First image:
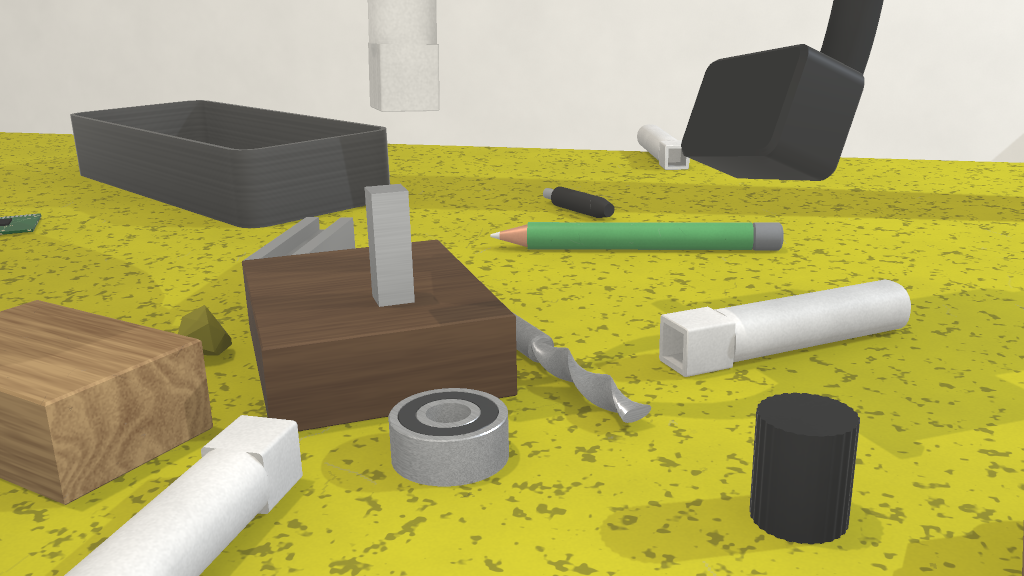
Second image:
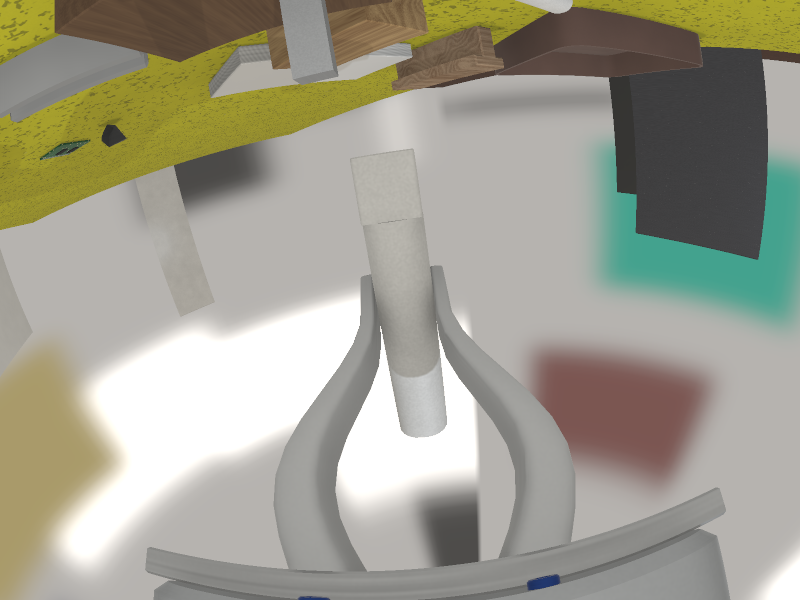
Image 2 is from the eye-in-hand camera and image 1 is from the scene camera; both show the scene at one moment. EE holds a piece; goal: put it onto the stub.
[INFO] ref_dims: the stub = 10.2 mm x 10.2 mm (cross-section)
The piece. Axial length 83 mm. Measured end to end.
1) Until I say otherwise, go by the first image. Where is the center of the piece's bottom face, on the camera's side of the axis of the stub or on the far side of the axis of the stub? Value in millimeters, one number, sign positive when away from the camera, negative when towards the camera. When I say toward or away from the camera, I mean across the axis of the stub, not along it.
-12
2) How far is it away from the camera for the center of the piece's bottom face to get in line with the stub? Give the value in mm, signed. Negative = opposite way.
12
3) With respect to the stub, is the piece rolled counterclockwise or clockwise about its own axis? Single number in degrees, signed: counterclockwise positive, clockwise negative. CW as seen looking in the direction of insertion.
1
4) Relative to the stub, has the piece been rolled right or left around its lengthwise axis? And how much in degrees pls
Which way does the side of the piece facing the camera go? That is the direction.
Right, 1°
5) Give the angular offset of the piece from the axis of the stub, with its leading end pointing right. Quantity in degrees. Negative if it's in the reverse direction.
-2
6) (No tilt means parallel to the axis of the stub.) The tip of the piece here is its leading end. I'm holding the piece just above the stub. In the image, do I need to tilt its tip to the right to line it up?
Yes
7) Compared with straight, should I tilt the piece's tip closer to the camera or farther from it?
Farther from the camera.
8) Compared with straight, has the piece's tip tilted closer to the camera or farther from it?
Closer to the camera.
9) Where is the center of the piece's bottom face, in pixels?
(404, 108)
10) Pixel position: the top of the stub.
(386, 188)
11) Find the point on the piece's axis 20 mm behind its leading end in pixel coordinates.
(402, 28)
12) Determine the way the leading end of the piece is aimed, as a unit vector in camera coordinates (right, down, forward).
[-0.01, 0.96, 0.28]
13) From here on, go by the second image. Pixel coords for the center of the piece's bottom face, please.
(382, 153)
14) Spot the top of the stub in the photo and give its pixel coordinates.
(316, 77)
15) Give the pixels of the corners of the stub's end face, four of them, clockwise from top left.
(292, 79), (333, 69), (338, 76), (301, 85)
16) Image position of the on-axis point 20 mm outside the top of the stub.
(330, 150)
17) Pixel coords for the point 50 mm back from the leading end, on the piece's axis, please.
(410, 332)
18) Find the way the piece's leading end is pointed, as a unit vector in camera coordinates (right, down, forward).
[-0.14, -0.92, -0.38]
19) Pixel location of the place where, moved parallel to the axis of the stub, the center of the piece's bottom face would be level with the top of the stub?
(366, 64)
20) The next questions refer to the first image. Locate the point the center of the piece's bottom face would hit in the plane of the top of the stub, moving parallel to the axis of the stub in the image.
(409, 197)
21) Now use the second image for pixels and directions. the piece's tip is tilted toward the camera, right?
no
